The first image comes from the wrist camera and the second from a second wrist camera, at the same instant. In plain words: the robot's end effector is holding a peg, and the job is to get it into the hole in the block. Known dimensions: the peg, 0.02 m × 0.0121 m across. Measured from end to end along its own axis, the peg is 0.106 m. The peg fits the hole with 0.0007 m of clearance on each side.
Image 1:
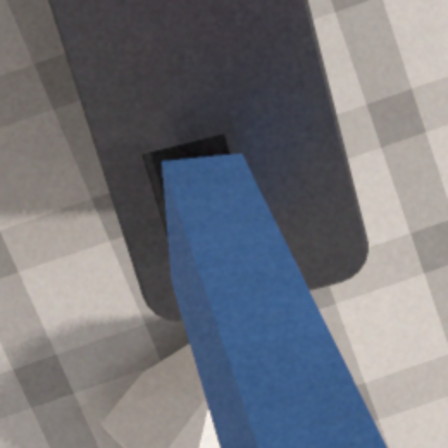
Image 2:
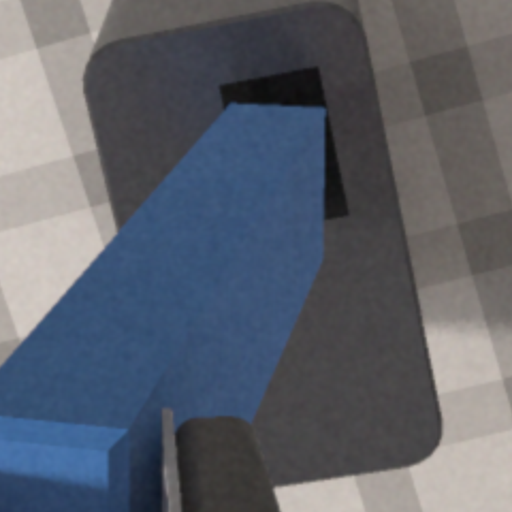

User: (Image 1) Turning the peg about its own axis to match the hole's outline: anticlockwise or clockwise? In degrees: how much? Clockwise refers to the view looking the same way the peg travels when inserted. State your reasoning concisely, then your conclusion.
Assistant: Across its leading end, its midline runs from [173, 218] to [235, 211]
Matched to the hole, that would run from [174, 224] to [235, 205]
So it's rolled about 12° clockwise
Answer: 12° anticlockwise

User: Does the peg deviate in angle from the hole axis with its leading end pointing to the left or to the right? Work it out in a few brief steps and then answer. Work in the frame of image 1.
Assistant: Leading end at [205, 214]
50 mm back along its center line: [263, 370]
If it were straight, that would be at [195, 348]
The difference has a component of 69.8 px to the right
At about 8.25 px/mm, that's 69.8 / 8.25 = 8.5 mm
Its rear end leans asin(8.5 / 50) = 10° that way, so its leading end points to the left
Answer: left

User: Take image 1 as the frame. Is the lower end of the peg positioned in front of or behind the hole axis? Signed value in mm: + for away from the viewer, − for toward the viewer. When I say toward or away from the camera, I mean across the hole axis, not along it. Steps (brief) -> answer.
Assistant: Image 1: leading end at [205, 214], hole at [201, 205]
Image 2: leading end at [278, 179], hole at [284, 150]
Let g be the gap along the axis, d the offset away from image 1's camera, and s the offset to the right in image 1
s ≈ 0.7 mm
In image 1 it looks 1.4 mm out along the axis: 0.32 g + 0.95 d = 1.4
In image 2 it looks 3.7 mm out along the axis: 0.31 g - 0.94 d - 0.16 s = 3.7
Solving: g = 8.3 mm, d = -1.3 mm
Answer: -1.3

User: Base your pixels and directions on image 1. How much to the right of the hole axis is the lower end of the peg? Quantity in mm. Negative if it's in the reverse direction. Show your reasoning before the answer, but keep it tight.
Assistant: Leading end at [205, 214], hole at [201, 205]
Gap along the axis ≈ 8.3 mm
Pushed straight in, it lands at [206, 198]
Its miss has a component of 4.4 px to the right
Scale that way ≈ 6.24 px/mm
Offset = 4.4 / 6.24 = 0.7 mm
Answer: +0.7

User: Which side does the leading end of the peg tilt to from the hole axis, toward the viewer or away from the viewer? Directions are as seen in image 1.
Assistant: toward
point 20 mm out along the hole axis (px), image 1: [197, 248]
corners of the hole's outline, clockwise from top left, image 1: [141, 154], [224, 133], [258, 255], [178, 275]
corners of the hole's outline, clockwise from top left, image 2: [218, 85], [318, 65], [349, 215], [250, 233]
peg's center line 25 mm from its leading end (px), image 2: [244, 234]
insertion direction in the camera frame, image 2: [0.11, -0.24, 0.97]
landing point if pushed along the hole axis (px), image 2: [277, 159]

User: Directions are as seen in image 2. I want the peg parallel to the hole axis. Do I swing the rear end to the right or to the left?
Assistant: right

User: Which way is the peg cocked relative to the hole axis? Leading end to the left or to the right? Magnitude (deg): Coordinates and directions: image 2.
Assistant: 9° right
